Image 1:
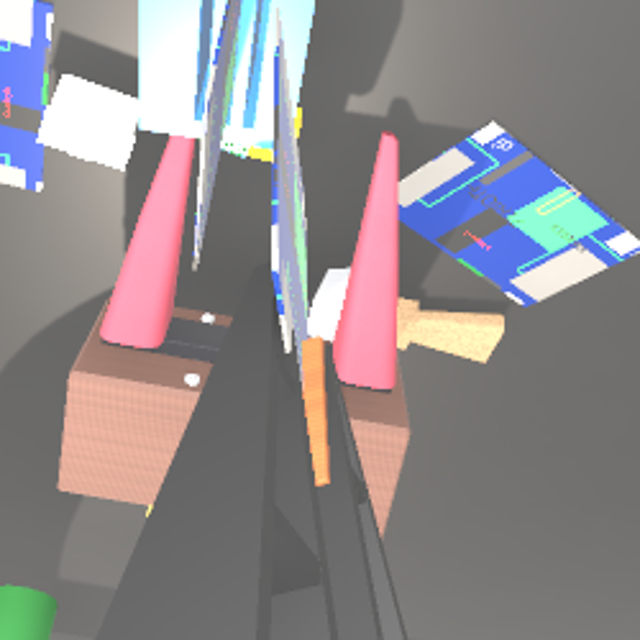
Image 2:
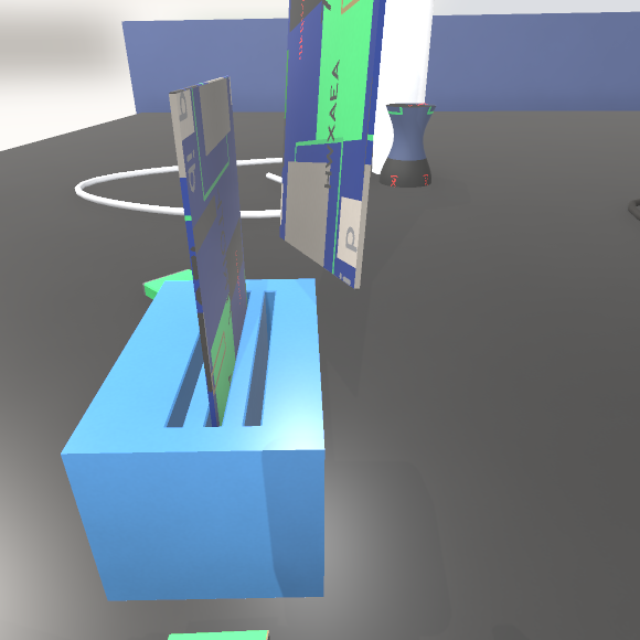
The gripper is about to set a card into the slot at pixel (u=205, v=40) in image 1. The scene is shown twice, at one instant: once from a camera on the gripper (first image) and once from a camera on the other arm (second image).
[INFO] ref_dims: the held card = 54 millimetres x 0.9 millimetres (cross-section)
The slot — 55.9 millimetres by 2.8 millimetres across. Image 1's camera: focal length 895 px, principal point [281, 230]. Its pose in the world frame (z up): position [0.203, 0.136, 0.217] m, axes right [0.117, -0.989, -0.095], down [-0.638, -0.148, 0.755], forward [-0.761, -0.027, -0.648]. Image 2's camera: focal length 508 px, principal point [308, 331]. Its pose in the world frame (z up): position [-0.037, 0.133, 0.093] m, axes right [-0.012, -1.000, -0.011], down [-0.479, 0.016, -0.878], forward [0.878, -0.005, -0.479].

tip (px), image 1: [291, 112]
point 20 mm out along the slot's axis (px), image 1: [192, 92]
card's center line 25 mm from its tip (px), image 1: [292, 173]
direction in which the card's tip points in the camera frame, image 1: [0.00, -0.63, 0.77]
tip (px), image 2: [309, 257]
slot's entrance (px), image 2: [202, 344]
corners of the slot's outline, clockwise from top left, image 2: [214, 291], [225, 291], [182, 426], [165, 426]
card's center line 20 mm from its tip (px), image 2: [316, 150]
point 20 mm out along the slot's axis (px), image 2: [191, 257]
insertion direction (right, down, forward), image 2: [0.01, 0.88, 0.48]
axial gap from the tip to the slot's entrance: 20.2 mm
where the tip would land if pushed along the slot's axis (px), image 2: [310, 345]
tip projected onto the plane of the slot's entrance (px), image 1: [298, 58]
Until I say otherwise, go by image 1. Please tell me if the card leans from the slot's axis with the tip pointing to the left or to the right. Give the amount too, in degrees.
4 deg left
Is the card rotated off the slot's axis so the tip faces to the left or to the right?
left
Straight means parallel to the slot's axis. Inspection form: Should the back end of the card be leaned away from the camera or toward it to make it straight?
The back end should be leaned 11° away from the camera.
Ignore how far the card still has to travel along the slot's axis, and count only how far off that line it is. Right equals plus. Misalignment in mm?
23.8 mm
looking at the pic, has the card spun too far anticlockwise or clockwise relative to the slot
anticlockwise
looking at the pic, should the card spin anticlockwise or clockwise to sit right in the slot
clockwise
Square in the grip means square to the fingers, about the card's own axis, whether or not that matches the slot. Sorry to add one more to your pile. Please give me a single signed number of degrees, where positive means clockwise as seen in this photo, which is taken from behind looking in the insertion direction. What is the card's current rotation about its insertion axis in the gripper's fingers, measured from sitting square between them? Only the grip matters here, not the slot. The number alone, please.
17
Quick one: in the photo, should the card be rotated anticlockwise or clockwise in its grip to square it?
It should be rotated anticlockwise in its grip.
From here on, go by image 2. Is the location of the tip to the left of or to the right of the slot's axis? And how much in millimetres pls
23.5 mm right
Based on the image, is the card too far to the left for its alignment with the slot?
No
